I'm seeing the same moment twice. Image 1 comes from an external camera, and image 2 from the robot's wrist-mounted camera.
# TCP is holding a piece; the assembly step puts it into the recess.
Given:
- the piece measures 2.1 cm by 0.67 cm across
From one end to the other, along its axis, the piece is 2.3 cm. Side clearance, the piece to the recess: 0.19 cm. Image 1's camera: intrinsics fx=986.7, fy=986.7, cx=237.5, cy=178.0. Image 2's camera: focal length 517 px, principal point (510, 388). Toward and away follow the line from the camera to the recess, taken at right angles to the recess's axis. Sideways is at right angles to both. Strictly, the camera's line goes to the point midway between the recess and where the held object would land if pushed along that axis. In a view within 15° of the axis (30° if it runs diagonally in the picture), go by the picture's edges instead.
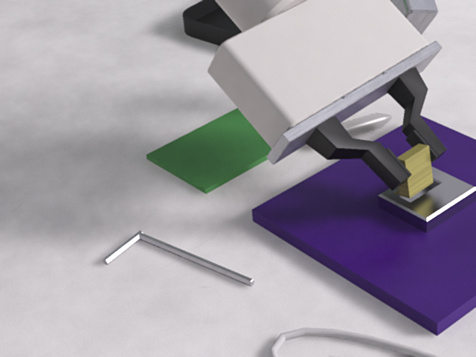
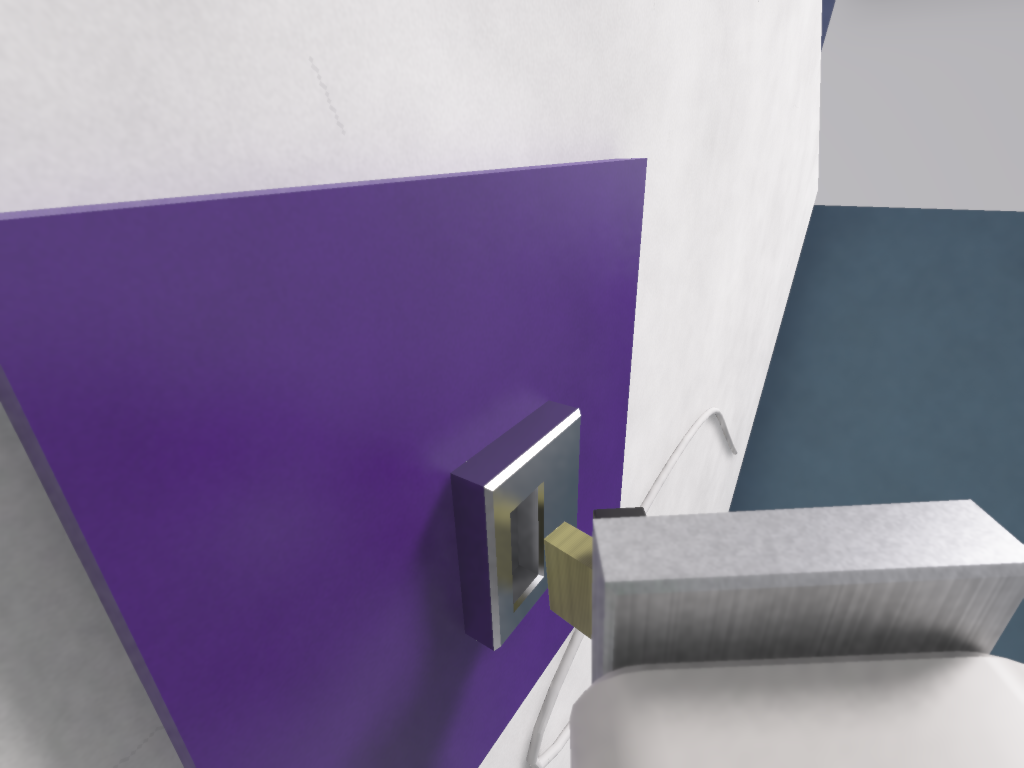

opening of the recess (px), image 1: (418, 188)
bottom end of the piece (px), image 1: (416, 189)
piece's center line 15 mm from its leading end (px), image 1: (413, 164)
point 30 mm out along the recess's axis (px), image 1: (419, 142)
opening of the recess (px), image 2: (528, 547)
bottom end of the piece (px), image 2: (556, 566)
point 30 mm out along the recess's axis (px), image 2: (667, 611)
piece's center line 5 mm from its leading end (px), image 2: (574, 577)
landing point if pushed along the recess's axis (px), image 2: (539, 558)
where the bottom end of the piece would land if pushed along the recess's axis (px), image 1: (416, 195)
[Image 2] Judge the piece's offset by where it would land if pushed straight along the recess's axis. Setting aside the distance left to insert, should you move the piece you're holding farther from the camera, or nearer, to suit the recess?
Nearer
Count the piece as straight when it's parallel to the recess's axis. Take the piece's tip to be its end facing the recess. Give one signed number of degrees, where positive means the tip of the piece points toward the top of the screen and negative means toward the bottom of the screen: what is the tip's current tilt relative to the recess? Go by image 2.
7
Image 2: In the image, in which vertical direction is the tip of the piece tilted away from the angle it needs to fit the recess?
Up
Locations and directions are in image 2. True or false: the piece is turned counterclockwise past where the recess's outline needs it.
True
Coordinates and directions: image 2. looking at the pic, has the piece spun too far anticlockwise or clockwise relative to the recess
anticlockwise
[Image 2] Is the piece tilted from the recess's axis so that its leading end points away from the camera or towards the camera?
away
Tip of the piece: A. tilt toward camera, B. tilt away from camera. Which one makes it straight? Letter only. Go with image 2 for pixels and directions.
A
